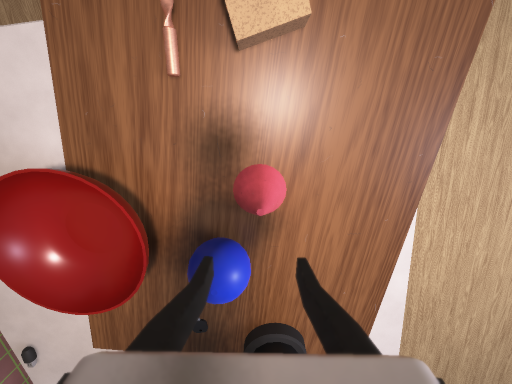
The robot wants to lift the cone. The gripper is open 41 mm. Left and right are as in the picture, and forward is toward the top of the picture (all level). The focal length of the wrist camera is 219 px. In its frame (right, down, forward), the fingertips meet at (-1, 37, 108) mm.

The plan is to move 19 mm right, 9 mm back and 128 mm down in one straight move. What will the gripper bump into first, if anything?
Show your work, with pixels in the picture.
Path of the gripper's tip: (254, 267) to (273, 197)
Height above the table: 148 mm to 19 mm
After 101 mm, a finger hits the cone at (249, 205).
Answer: The cone
